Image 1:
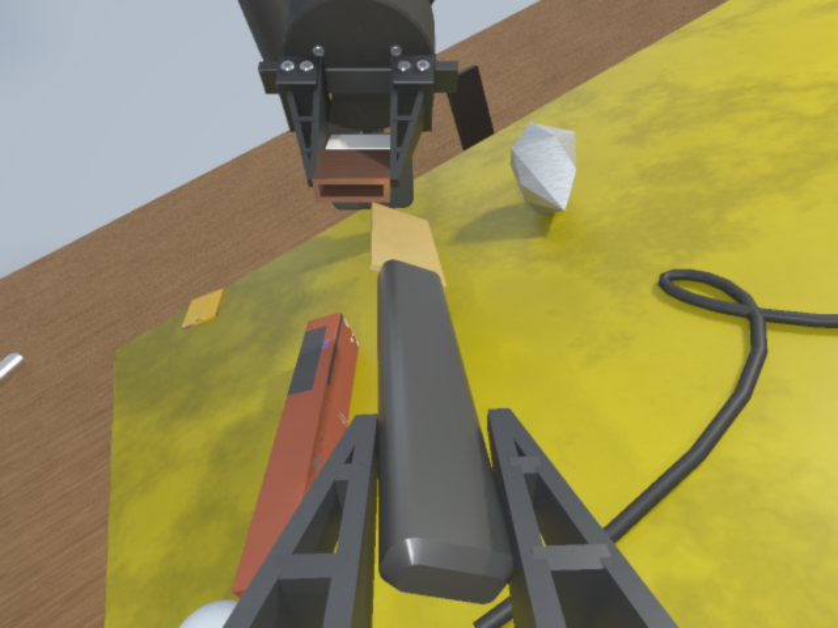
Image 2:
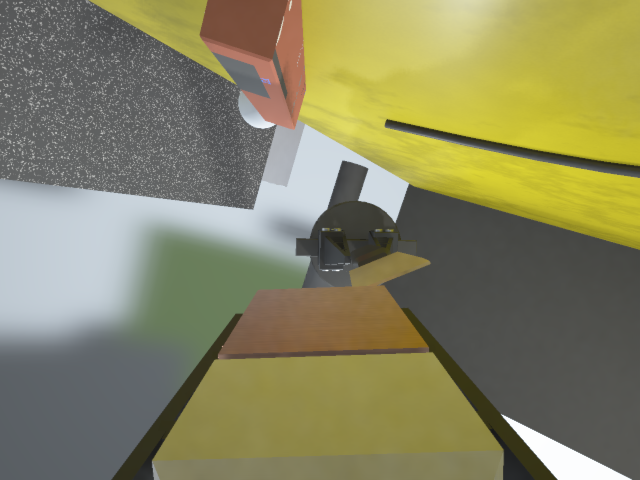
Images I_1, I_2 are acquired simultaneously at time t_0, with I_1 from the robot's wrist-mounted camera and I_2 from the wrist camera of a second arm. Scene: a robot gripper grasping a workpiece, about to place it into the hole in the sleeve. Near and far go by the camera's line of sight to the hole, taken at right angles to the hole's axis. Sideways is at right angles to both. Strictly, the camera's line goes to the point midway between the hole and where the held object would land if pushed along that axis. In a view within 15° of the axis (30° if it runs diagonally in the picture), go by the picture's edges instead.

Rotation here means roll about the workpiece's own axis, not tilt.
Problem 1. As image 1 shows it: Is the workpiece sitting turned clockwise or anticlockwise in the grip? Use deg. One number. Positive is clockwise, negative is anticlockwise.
23.4

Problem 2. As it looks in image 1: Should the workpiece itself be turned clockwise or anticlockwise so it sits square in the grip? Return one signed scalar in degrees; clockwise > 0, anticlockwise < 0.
-23.4

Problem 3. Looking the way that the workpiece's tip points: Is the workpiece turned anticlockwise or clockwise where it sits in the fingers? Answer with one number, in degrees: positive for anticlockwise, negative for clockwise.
-23.4

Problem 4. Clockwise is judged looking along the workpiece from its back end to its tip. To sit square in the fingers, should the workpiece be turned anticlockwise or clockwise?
anticlockwise

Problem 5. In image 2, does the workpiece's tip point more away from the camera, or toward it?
toward
